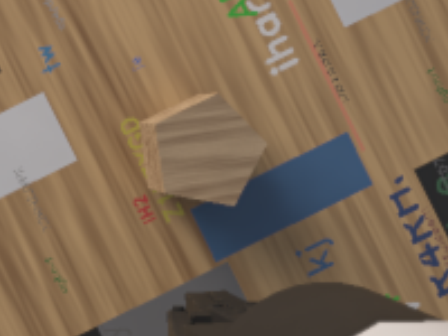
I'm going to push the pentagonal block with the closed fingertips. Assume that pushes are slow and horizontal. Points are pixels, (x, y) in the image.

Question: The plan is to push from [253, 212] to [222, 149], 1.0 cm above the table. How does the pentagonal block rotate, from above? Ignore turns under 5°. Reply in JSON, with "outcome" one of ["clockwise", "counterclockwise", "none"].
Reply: {"outcome": "counterclockwise"}
